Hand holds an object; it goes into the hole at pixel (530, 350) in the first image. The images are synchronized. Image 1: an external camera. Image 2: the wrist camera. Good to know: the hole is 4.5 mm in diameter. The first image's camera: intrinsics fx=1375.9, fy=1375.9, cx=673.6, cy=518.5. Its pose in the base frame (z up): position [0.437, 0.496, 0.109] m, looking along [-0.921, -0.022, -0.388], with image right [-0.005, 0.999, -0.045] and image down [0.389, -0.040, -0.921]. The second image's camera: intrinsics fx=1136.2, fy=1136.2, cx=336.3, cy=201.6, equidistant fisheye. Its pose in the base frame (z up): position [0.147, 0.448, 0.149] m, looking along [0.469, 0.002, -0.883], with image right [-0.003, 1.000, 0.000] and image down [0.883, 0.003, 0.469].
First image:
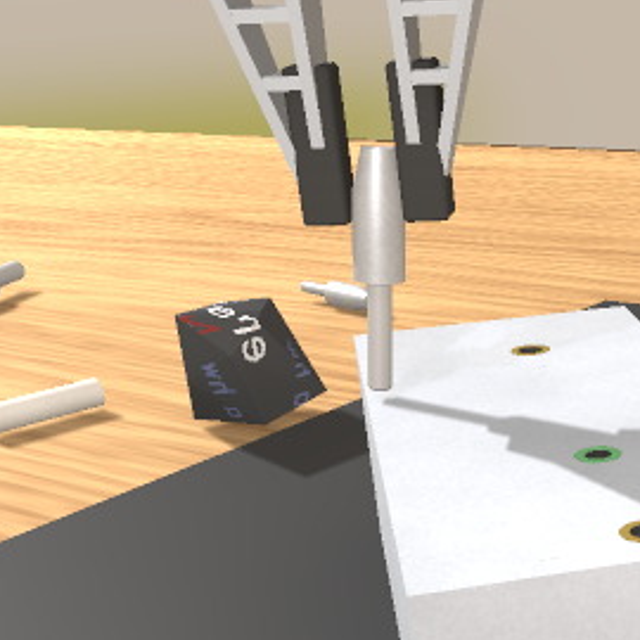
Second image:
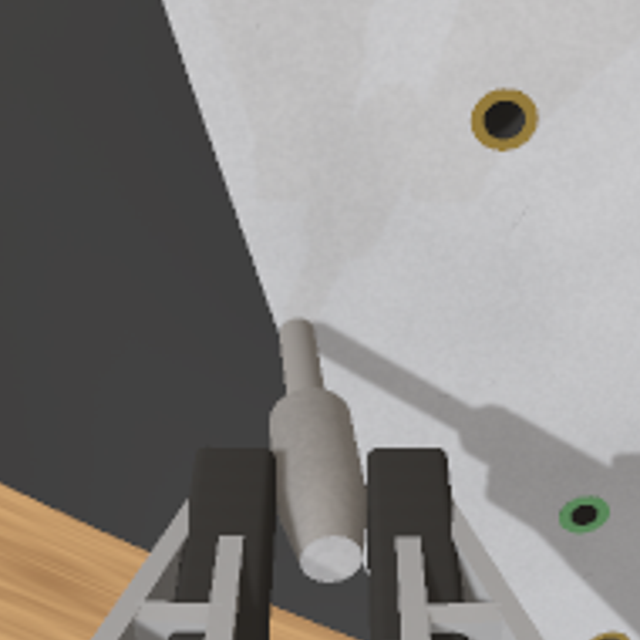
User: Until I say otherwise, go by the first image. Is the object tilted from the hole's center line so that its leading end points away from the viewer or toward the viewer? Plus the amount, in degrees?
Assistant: 3° toward
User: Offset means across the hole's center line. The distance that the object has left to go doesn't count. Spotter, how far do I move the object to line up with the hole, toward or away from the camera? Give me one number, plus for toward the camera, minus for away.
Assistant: -21 mm
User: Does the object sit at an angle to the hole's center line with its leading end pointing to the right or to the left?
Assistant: Left
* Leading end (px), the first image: (380, 389)
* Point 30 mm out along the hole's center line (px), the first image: (515, 182)
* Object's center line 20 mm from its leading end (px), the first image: (379, 267)
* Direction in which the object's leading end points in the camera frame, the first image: [-0.06, 0.94, 0.33]
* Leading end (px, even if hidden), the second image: (296, 330)
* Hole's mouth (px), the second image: (504, 119)
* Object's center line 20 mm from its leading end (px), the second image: (312, 433)
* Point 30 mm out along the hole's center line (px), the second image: (552, 269)
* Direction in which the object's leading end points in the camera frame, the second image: [-0.11, -0.41, 0.91]
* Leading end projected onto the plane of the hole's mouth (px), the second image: (297, 323)
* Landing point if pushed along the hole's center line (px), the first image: (381, 398)
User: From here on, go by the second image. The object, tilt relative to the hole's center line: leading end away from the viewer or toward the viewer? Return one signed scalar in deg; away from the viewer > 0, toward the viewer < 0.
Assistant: 3
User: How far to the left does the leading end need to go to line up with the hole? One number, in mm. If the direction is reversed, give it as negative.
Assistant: -25
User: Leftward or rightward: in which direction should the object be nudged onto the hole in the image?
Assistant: Rightward
